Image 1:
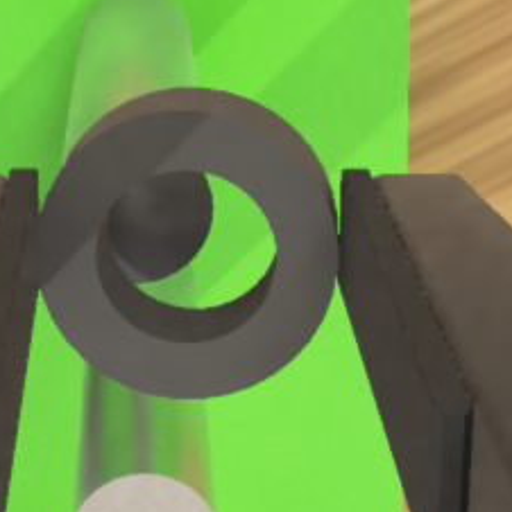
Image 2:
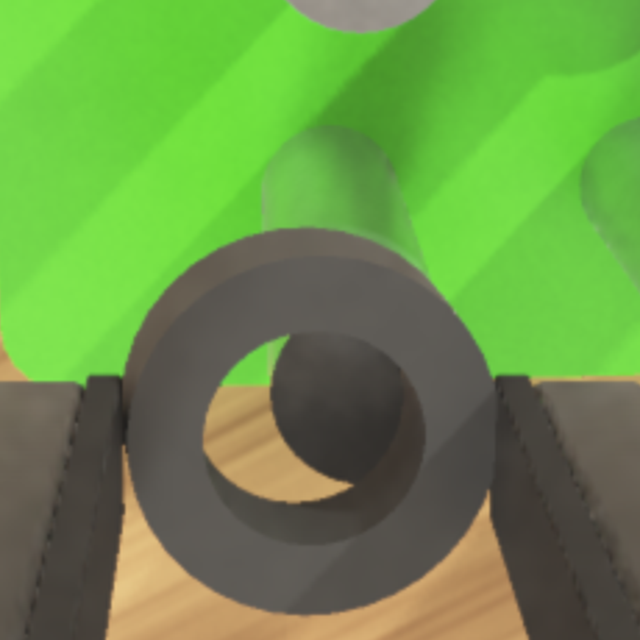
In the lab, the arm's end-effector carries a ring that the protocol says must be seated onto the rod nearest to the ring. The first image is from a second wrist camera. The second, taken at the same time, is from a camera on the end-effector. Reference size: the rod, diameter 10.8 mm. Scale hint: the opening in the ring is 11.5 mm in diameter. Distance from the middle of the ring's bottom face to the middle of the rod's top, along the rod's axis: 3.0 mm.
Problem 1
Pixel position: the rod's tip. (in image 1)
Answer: (135, 209)

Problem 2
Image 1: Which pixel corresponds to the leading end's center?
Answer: (193, 226)

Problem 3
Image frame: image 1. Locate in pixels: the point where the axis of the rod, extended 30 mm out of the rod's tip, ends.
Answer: (134, 364)

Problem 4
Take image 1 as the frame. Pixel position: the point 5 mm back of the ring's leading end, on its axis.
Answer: (187, 248)

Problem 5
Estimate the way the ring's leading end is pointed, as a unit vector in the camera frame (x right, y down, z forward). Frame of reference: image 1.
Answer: [0.10, -0.29, 0.95]

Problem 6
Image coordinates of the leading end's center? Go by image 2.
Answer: (298, 401)

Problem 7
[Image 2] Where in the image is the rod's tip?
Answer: (367, 392)

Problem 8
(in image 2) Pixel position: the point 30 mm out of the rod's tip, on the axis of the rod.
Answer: (401, 576)

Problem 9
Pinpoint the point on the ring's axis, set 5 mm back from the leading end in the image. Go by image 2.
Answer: (309, 427)

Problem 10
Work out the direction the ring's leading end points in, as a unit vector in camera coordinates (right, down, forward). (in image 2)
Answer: [-0.10, -0.31, 0.95]

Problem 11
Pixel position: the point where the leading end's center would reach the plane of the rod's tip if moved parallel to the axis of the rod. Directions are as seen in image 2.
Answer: (296, 386)

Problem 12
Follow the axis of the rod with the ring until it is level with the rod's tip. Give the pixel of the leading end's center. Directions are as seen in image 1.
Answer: (191, 214)

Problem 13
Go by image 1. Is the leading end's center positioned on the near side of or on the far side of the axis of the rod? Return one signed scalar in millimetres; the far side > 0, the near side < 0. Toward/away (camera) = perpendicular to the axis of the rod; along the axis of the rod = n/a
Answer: +0.5

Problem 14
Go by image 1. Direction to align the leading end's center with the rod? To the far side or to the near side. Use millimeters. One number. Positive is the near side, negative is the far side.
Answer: +0.5

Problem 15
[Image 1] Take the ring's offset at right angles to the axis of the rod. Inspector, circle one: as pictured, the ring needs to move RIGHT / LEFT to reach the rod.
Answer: Left

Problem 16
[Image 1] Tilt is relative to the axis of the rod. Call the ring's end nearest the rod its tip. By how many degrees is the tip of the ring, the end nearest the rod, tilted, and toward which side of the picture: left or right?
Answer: 6° to the right

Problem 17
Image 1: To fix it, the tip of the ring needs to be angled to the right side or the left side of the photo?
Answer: It needs to be angled to the left side.

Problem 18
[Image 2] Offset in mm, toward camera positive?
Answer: 0.9 mm
